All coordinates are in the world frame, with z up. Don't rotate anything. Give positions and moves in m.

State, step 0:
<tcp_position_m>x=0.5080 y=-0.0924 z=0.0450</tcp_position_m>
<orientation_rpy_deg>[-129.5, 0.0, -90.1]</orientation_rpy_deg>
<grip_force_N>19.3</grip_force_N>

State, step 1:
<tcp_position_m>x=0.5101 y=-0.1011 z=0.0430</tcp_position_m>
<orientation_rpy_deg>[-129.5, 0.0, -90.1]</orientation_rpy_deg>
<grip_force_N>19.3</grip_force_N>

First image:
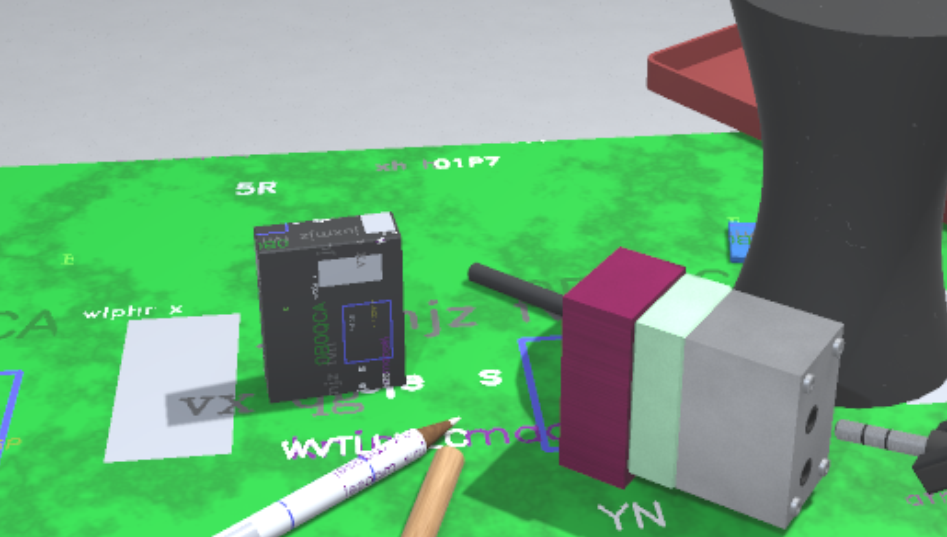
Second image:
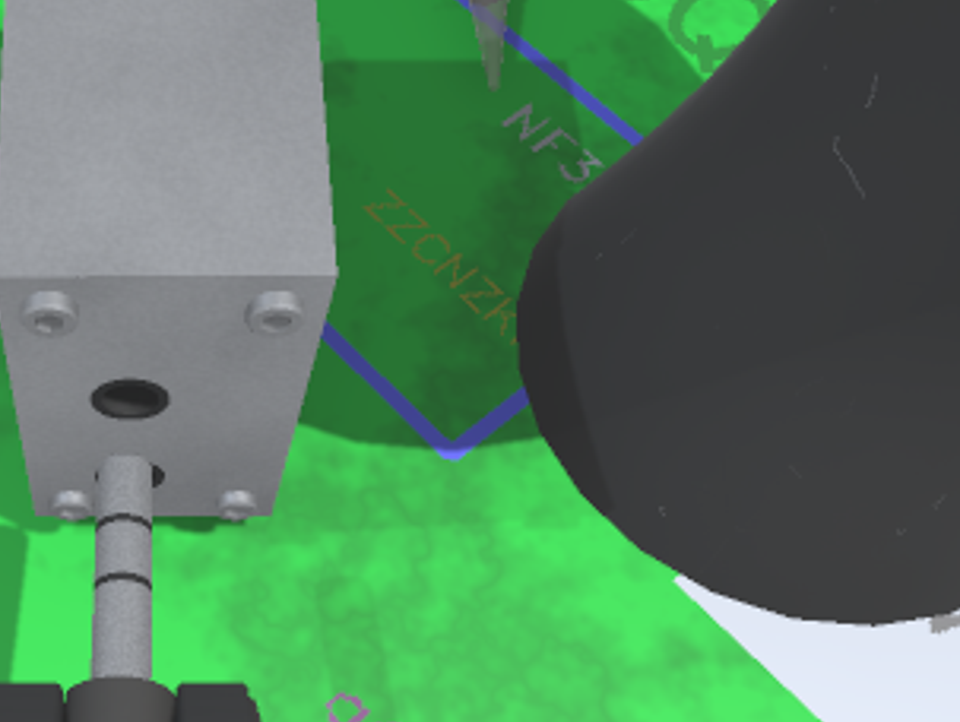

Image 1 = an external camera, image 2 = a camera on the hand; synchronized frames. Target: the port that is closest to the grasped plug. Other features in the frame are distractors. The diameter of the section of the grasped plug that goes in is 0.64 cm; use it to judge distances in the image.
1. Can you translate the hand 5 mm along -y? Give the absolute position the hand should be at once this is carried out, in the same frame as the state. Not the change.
x=0.5101 y=-0.1061 z=0.0430

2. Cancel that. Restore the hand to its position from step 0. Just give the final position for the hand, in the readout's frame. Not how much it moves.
x=0.5080 y=-0.0924 z=0.0450

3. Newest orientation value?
[-129.5, 0.0, -90.1]
